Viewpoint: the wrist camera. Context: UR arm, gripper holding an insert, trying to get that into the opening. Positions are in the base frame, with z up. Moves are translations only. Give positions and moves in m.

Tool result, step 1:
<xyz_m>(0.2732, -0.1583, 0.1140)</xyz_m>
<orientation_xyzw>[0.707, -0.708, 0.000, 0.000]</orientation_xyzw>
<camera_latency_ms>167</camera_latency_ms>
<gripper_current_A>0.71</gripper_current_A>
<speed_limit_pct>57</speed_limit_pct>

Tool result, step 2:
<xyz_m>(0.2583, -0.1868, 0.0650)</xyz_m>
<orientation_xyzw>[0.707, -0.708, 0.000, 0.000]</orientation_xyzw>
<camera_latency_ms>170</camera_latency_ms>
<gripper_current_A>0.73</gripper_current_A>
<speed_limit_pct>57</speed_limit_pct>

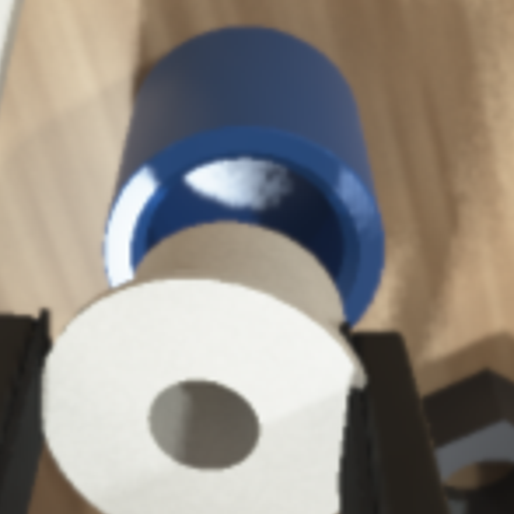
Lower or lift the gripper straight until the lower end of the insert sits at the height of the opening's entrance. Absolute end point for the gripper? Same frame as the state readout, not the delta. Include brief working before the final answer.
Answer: Now at (0.2583, -0.1868, 0.0650)
Move by (0.0000, 0.0000, -0.0224)
x: 0.2583 + 0.0000 = 0.2583
y: -0.1868 + 0.0000 = -0.1868
z: 0.0650 - 0.0224 = 0.0426
So: (0.2583, -0.1868, 0.0426)
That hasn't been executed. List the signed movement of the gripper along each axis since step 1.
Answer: (-0.0149, -0.0285, -0.0490)
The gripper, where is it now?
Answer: (0.2583, -0.1868, 0.0650)
